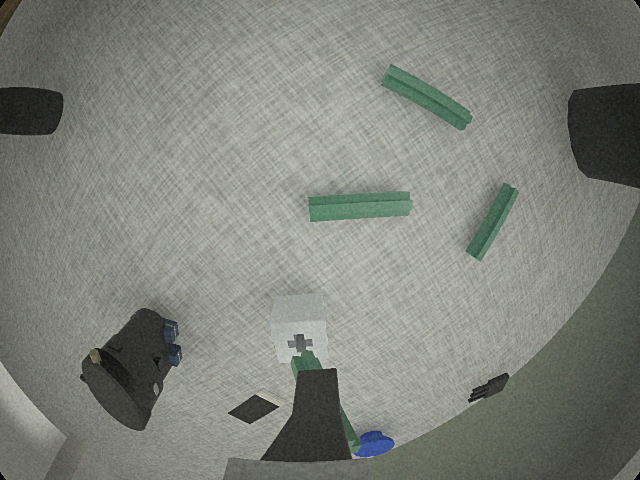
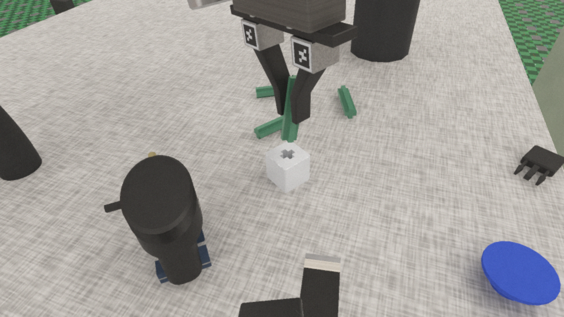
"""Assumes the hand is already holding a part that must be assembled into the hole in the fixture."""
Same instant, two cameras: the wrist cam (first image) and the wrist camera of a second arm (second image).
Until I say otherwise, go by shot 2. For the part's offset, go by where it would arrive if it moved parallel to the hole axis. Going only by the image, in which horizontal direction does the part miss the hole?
Rightward
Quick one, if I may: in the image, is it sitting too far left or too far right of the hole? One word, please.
right
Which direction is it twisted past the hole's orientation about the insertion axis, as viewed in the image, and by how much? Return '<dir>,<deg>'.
clockwise,22.5
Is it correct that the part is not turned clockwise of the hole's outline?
No
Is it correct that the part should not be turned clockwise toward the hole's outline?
Yes
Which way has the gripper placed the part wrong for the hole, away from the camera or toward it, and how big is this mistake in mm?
Away from the camera, 2.1 mm.
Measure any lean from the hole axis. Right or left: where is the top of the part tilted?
right
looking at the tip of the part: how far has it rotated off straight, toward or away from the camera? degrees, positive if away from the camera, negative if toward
-11.8°
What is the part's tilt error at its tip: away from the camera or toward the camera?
The tip is off by 11.8° toward the camera.
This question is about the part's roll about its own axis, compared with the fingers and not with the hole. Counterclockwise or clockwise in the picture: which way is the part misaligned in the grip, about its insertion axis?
clockwise
